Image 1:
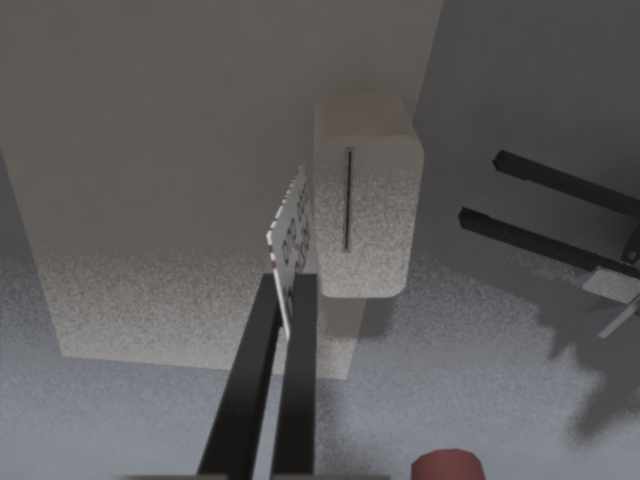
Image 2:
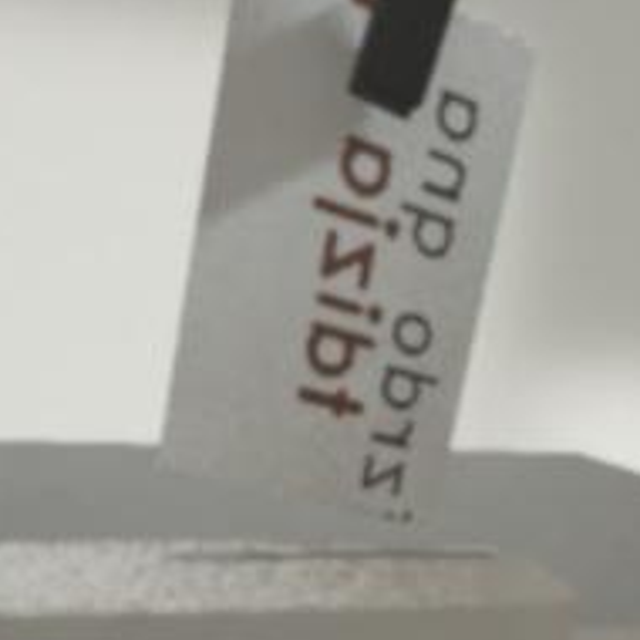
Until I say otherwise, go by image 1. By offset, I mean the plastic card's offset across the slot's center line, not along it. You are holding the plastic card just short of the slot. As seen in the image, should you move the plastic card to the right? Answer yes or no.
Yes
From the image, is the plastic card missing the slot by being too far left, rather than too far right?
Yes
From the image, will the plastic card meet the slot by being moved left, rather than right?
No
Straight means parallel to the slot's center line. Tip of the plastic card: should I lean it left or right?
Left.
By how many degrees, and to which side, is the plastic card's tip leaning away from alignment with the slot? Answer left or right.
4 degrees, right
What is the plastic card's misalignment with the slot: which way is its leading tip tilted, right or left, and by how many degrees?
Right, 4 degrees
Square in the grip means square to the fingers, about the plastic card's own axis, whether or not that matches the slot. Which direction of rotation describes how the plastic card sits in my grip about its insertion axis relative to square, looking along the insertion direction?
Counterclockwise
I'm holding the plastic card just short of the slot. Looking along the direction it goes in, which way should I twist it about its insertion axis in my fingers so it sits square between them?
Clockwise
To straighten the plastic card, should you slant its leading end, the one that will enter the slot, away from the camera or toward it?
toward
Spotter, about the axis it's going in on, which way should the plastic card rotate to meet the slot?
Clockwise
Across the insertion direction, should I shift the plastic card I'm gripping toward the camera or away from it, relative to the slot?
I should shift it toward the camera.
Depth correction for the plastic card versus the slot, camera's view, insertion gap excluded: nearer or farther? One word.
nearer
